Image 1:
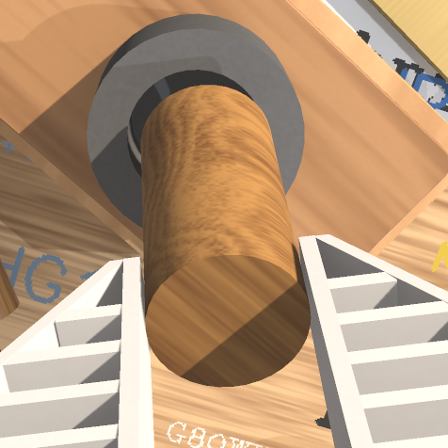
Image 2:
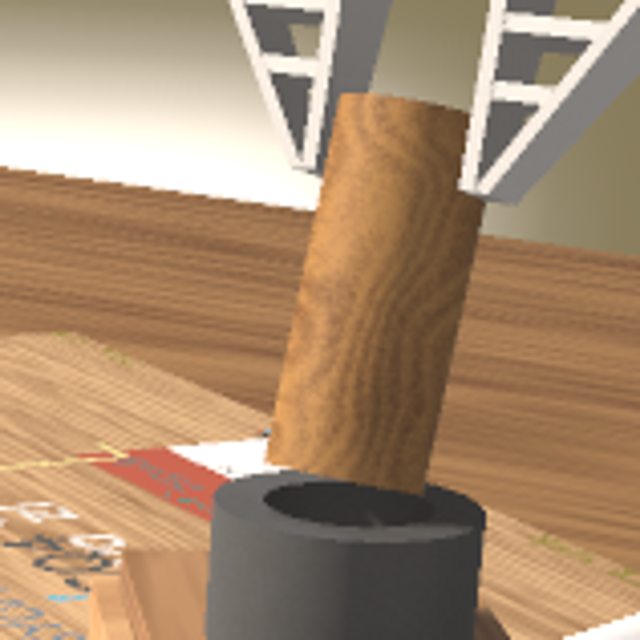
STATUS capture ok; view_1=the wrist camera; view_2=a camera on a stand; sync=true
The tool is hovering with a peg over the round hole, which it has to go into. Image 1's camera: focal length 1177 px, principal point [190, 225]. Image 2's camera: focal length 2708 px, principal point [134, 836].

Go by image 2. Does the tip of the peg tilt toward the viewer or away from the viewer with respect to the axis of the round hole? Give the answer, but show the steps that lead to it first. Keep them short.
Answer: If it were straight, the peg would be seen about 76° from end-on
It's seen about 89° from end-on
Its tail end leans 89 - 76 = 13° away from the viewer, so its tip points toward the viewer
So: toward
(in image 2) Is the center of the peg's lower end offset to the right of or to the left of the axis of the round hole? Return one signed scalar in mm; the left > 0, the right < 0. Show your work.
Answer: Tip at [343, 479], round hole at [349, 504]
Gap along the axis ≈ 2.5 mm
Pushed straight in, it lands at [341, 501]
Its miss has a component of 8.7 px to the left
Scale that way ≈ 9.0 px/mm
Offset = 8.7 / 9.0 = 1.0 mm
So: +1.0
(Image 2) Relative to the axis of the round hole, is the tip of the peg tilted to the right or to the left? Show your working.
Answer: Tip at [343, 479]
30 mm back along its center line: [400, 208]
If it were straight, that would be at [366, 205]
The difference has a component of 34.8 px to the right
At about 9.26 px/mm, that's 34.8 / 9.26 = 3.8 mm
Its tail end leans asin(3.8 / 30) = 7° that way, so its tip points to the left
So: left
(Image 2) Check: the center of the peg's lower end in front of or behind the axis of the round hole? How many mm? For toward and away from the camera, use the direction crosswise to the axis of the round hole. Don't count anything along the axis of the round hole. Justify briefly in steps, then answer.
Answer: Image 2: tip at [343, 479], round hole at [349, 504]
Image 1: tip at [206, 144], round hole at [195, 138]
Let g be the gap along the axis, d the offset away from image 2's camera, and s the offset to the right in image 2
s ≈ -1.0 mm
In image 2 it looks 2.7 mm out along the axis: 0.97 g + 0.25 d = 2.7
In image 1 it looks 0.9 mm out along the axis: 0.23 g + 0.81 d + 0.54 s = 0.9
Solving: g = 2.5 mm, d = 1.1 mm
So: behind, 1.1 mm
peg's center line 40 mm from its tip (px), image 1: [228, 320]
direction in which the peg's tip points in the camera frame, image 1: [-0.05, -0.54, 0.84]
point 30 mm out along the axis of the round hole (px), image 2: [372, 232]
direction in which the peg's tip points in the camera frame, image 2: [-0.20, 0.97, 0.15]
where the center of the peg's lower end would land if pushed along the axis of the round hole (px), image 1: [205, 139]
